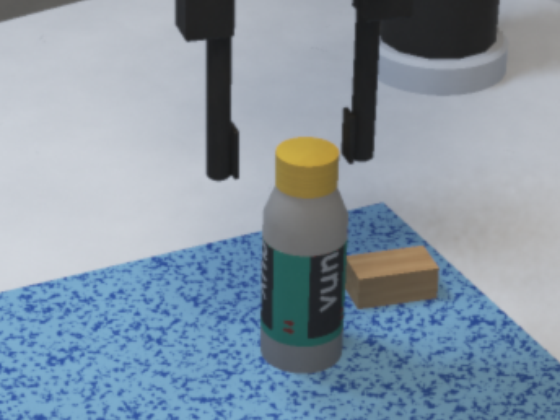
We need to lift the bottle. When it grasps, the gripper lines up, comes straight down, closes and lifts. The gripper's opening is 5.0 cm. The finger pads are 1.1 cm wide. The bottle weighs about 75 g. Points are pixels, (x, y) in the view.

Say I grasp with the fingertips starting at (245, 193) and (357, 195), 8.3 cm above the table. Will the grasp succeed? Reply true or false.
true
